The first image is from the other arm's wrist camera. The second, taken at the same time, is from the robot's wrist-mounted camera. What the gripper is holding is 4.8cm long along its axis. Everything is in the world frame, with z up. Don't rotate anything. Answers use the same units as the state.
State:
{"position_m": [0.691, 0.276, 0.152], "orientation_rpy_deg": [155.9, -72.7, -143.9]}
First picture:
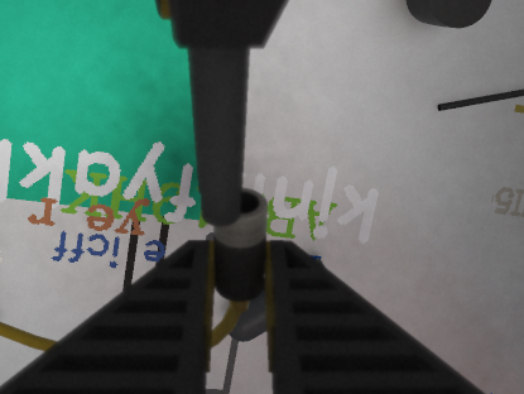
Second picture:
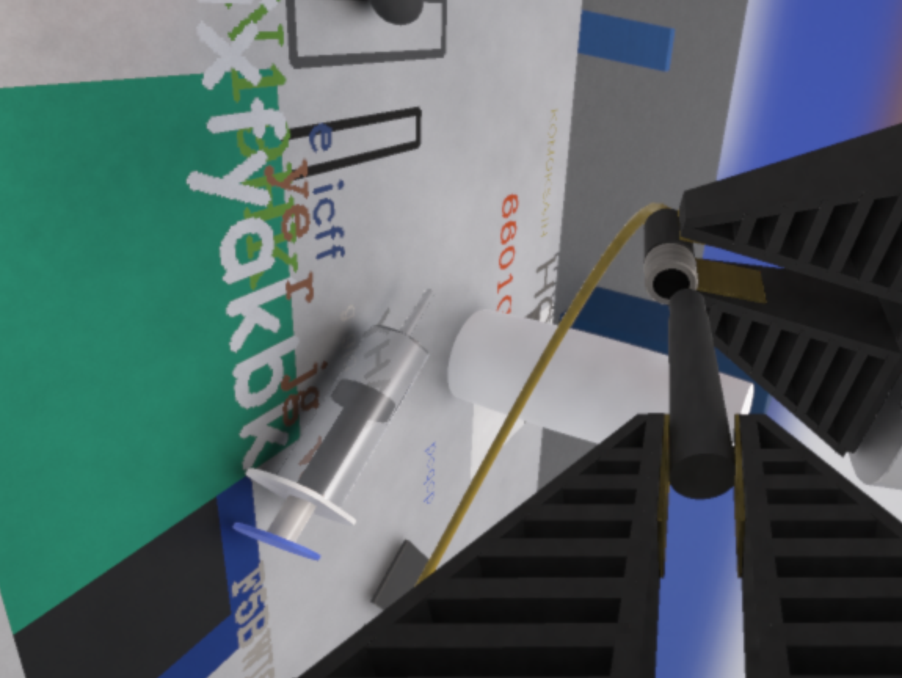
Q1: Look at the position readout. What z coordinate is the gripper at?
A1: 0.152 m
